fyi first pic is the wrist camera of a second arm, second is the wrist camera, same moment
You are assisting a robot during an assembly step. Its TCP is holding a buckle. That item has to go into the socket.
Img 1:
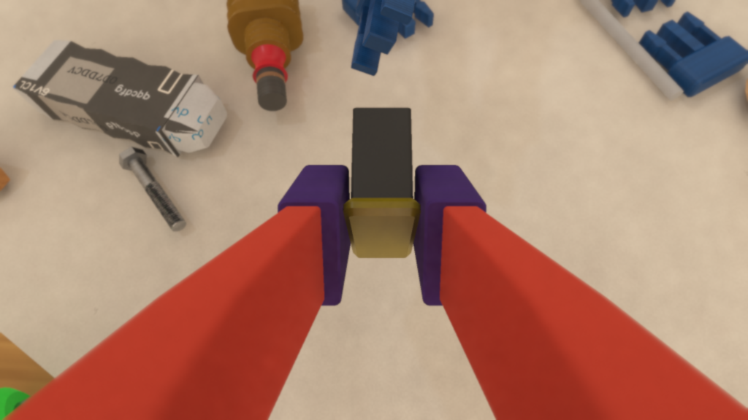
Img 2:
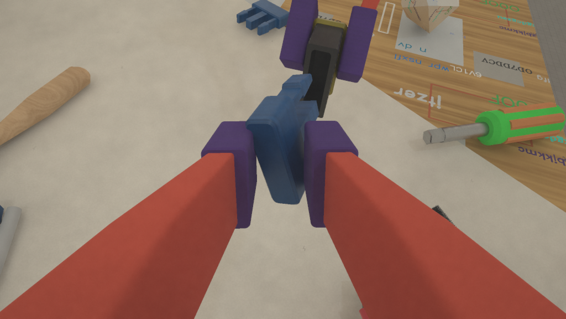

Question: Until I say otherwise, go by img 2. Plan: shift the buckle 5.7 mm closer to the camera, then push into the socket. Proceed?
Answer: No. That move goes the wrong way. Swing the buckle's tail end 7.7° right, pivoting on its leading end. Turn it 21.2° clockwise, as seen from its tail end. Shift the buckle 5.7 mm farther from the camera. Then guide it straight in.

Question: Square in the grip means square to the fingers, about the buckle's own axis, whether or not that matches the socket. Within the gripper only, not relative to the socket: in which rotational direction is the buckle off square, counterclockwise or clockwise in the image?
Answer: Counterclockwise

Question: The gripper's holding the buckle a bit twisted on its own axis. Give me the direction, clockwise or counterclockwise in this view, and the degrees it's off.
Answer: Counterclockwise, 15.1°
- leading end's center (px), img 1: (378, 45)
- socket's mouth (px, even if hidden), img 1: (382, 145)
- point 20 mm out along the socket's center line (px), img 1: (382, 79)
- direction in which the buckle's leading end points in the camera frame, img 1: [-0.14, 0.93, -0.33]
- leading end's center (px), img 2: (308, 107)
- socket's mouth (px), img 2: (315, 83)
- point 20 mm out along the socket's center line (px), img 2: (307, 108)
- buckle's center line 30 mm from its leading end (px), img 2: (279, 155)
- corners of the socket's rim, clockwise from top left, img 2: (311, 49), (331, 53), (319, 113), (301, 109)
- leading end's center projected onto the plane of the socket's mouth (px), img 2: (319, 72)
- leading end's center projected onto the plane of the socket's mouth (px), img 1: (378, 134)
